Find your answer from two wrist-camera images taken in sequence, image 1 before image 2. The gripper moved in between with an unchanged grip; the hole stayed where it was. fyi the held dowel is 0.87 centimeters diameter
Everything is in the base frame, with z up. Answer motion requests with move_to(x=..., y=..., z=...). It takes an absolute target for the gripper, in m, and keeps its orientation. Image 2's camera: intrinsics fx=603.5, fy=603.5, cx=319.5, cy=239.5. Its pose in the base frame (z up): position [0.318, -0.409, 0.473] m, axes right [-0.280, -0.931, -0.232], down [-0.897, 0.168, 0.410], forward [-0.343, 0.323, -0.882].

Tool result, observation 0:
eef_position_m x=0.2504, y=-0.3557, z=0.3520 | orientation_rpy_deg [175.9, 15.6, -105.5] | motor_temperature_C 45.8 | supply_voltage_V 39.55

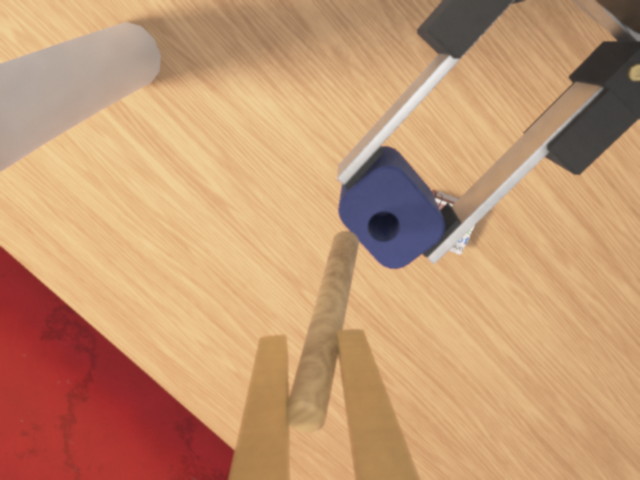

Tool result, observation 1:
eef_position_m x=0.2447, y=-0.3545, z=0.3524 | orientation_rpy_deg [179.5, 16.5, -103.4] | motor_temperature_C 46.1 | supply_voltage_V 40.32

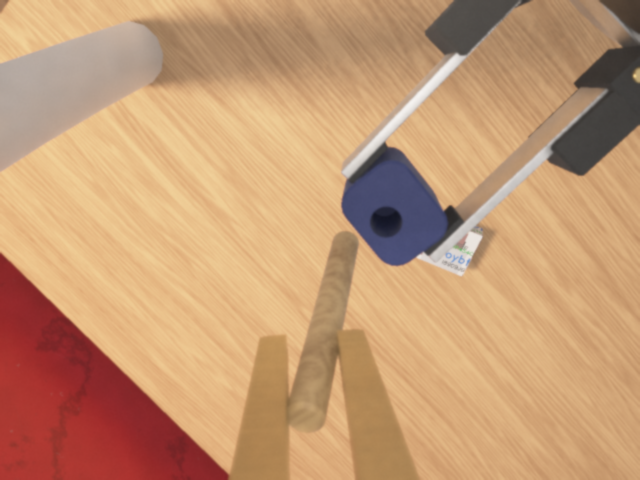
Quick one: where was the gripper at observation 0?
x=0.2504, y=-0.3557, z=0.3520
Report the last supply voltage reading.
40.32 V
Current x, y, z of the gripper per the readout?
x=0.2447, y=-0.3545, z=0.3524
